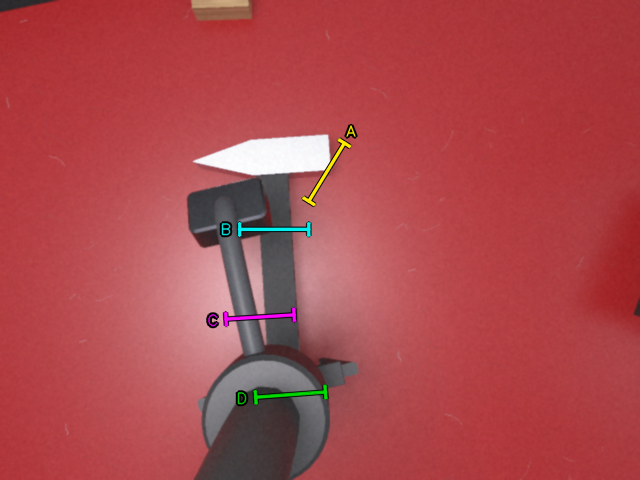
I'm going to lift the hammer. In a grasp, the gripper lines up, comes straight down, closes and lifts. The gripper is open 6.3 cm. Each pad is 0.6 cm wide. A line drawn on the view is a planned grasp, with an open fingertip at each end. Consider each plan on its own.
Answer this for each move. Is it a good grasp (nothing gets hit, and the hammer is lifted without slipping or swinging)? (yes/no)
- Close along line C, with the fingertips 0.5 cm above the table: no
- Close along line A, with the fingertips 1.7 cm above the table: no
